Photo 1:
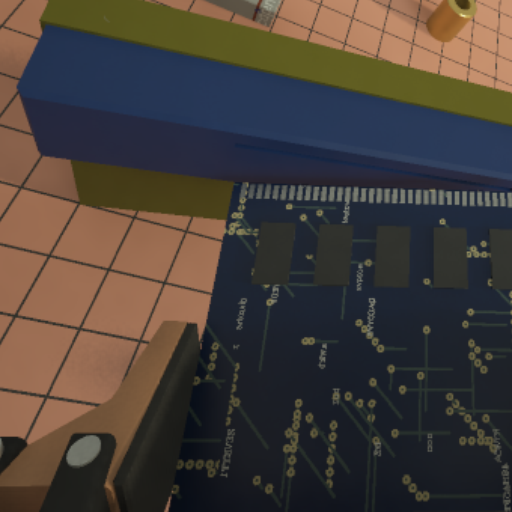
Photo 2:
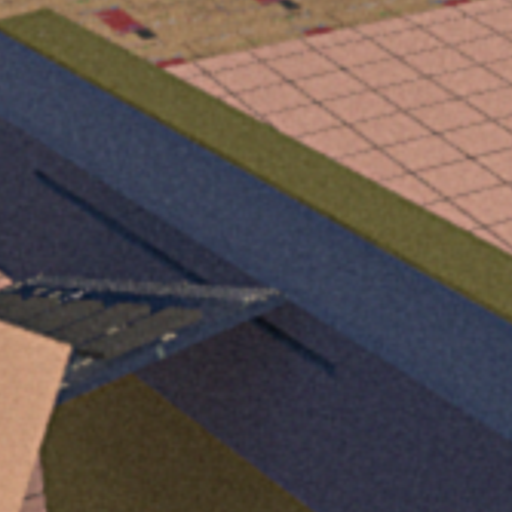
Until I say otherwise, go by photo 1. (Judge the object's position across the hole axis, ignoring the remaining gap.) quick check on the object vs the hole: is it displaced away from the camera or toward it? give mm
away from the camera, 2.1 mm
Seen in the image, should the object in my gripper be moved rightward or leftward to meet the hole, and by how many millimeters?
Rightward, 0.8 mm
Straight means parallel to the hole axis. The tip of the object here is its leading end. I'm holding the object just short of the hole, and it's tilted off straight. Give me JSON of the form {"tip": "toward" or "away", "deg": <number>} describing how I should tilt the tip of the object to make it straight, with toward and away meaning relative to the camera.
{"tip": "away", "deg": 3}
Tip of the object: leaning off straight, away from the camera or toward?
Toward
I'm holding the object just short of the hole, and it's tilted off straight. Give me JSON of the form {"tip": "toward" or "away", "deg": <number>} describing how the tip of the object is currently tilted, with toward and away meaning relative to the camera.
{"tip": "toward", "deg": 3}
